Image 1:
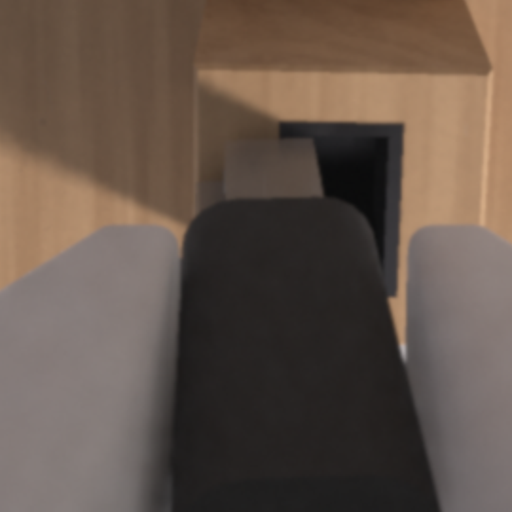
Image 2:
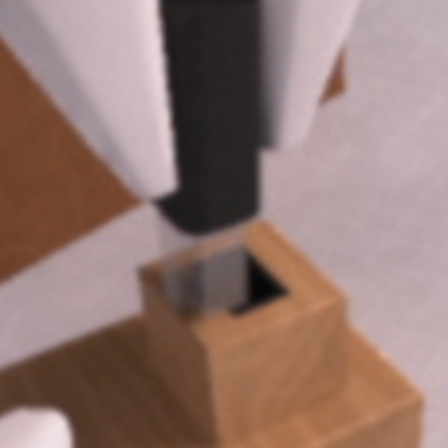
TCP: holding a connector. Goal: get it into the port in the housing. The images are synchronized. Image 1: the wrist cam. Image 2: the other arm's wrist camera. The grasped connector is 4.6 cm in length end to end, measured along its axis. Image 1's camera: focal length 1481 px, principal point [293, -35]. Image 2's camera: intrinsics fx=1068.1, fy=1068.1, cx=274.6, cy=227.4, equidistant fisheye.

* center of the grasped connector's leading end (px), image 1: [268, 209]
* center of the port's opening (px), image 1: [339, 210]
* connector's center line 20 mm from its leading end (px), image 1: [281, 341]
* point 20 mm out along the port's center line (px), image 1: [348, 341]
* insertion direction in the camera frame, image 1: [0.00, -0.25, 0.97]
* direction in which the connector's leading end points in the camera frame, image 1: [-0.06, -0.26, 0.96]
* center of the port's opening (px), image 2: [238, 279]
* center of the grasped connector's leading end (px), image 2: [205, 290]
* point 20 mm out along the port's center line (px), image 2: [229, 163]
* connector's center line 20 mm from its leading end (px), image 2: [200, 171]
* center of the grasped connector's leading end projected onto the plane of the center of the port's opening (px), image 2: [205, 292]
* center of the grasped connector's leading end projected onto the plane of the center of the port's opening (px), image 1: [268, 207]
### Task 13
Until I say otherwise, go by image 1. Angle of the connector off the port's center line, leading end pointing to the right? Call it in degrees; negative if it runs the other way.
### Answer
-3
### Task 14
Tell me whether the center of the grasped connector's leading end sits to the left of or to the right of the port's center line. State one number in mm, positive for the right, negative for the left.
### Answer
-5.4
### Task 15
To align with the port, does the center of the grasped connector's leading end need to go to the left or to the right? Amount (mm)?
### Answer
5.4 mm right
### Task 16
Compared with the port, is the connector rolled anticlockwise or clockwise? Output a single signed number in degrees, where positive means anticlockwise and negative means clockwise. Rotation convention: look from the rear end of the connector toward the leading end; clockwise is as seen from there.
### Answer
1
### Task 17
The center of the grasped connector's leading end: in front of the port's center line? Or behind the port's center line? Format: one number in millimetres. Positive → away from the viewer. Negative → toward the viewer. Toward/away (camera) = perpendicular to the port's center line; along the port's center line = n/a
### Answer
-0.3
